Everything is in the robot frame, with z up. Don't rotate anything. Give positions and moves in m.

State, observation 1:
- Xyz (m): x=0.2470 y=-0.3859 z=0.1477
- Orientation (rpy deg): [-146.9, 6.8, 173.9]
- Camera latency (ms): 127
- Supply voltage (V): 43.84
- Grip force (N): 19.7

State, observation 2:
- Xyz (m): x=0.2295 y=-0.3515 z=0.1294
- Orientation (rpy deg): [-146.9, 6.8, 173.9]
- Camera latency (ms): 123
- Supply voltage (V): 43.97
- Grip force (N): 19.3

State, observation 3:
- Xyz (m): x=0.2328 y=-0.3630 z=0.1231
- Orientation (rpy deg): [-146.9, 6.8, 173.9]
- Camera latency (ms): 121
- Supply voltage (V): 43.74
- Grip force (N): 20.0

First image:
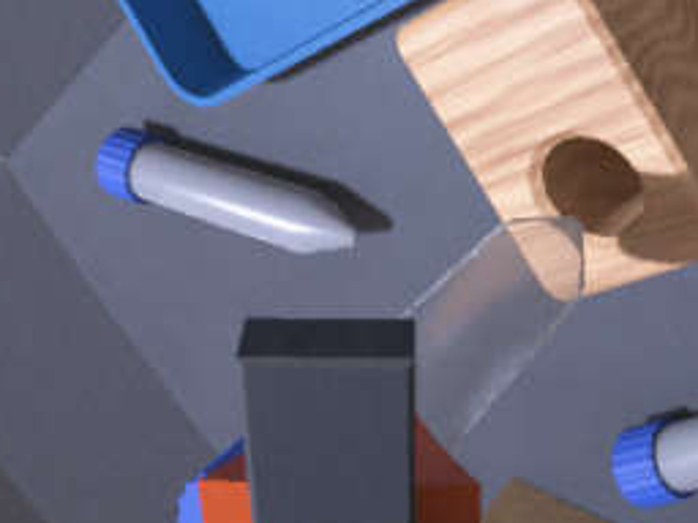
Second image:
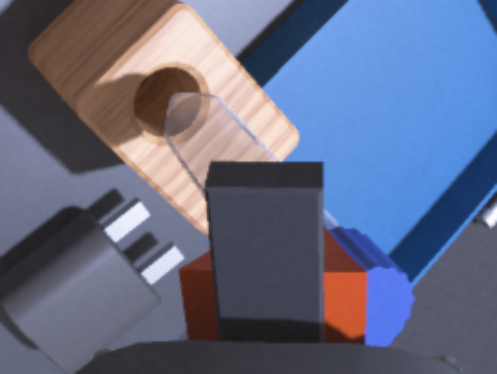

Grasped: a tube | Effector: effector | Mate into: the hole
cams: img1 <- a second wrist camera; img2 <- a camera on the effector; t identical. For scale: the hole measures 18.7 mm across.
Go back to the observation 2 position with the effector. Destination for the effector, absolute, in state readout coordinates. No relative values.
x=0.2295 y=-0.3515 z=0.1294
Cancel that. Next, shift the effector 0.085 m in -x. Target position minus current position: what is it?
x=-0.0850 y=0.0000 z=0.0000
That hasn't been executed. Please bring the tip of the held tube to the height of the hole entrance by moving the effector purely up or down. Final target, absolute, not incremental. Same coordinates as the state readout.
x=0.2328 y=-0.3630 z=0.1169
